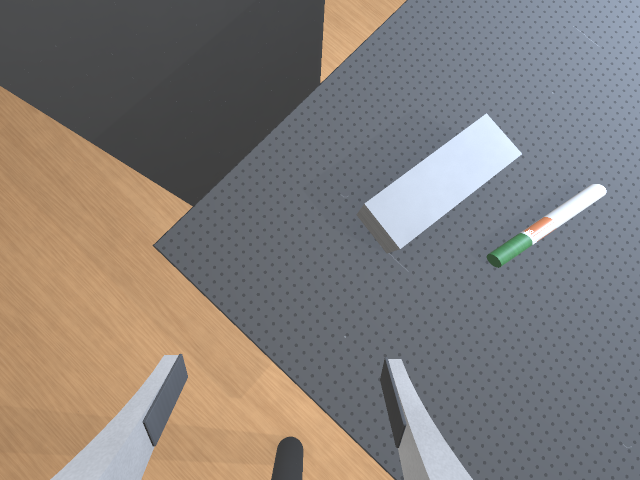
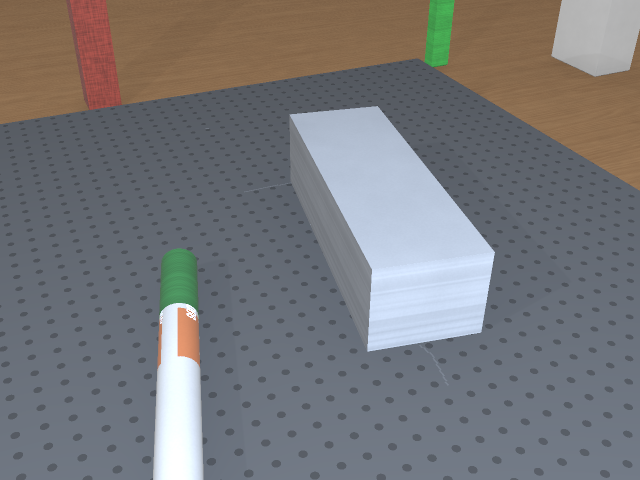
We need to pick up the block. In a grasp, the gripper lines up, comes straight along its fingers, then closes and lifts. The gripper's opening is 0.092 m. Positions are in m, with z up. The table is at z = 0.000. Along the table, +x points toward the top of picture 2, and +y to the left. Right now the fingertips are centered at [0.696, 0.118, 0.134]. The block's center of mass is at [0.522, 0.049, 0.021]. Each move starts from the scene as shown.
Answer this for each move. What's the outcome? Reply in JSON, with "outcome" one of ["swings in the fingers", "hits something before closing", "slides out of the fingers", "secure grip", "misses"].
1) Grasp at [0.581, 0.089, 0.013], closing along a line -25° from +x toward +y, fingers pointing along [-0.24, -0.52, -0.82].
{"outcome": "slides out of the fingers"}
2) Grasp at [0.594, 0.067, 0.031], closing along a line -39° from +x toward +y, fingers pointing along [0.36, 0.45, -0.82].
{"outcome": "slides out of the fingers"}
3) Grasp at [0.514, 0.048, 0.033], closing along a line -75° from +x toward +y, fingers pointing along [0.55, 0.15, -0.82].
{"outcome": "secure grip"}
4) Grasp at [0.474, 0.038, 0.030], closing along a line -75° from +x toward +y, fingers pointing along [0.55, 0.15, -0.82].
{"outcome": "secure grip"}
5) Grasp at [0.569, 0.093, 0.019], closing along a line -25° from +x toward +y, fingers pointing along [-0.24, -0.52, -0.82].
{"outcome": "slides out of the fingers"}
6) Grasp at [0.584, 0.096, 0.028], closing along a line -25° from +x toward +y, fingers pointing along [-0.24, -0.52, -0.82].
{"outcome": "slides out of the fingers"}
